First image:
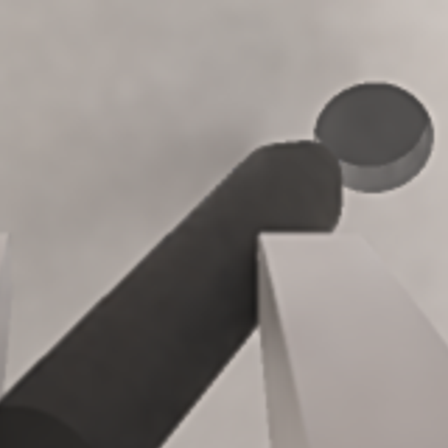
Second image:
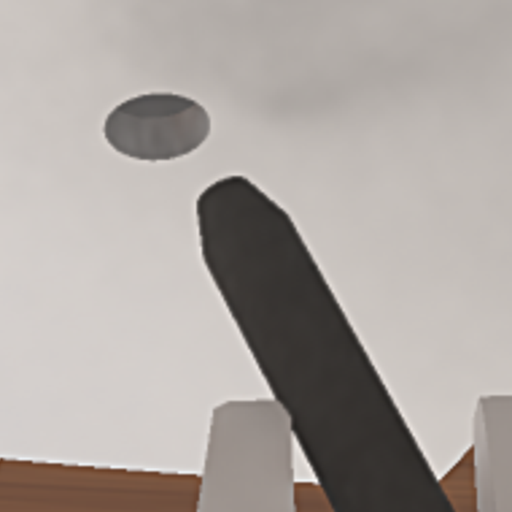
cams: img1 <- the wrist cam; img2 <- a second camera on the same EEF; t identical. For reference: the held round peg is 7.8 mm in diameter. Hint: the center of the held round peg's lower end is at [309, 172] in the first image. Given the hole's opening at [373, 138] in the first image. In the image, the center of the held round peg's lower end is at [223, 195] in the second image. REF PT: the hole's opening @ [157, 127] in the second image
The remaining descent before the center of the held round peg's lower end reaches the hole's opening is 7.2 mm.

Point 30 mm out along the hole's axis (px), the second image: [179, 447]
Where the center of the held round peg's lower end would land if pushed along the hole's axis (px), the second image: [216, 126]
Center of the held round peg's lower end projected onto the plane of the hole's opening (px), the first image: [307, 131]

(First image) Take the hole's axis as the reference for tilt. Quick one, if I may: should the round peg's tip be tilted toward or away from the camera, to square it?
Toward

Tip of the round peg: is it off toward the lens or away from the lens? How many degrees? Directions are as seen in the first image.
Away from the lens, 5.3°

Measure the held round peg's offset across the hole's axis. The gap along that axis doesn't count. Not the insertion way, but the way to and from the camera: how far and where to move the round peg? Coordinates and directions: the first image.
1.1 mm farther from the camera

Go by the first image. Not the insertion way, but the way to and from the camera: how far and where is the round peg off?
1.1 mm too close to the camera
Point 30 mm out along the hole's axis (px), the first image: [404, 347]
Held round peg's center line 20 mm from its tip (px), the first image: [203, 290]
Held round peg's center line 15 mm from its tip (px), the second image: [303, 343]

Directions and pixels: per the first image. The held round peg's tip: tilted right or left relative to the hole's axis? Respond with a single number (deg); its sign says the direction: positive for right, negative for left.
+19.2

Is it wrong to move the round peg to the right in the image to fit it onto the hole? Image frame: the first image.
No

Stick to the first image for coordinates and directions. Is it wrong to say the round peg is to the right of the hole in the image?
Yes

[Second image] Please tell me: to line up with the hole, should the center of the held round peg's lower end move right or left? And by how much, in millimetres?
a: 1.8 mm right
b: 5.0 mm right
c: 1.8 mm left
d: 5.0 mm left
d
